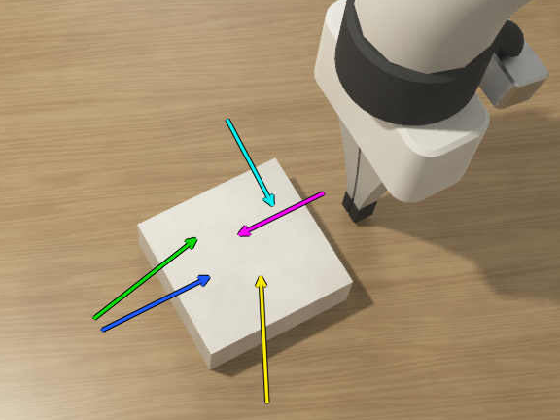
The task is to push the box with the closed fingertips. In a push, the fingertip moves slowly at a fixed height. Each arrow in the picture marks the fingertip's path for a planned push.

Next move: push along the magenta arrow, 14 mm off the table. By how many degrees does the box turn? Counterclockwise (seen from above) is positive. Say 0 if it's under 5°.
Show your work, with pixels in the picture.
The push goes from (322, 193) to (240, 234).
In the picture, it goes mostly left.
The center of mass is at (242, 262).
The push's line passes above the center of mass.
Pushing left, above the center of mass, turns it counterclockwise.
Answer: 14
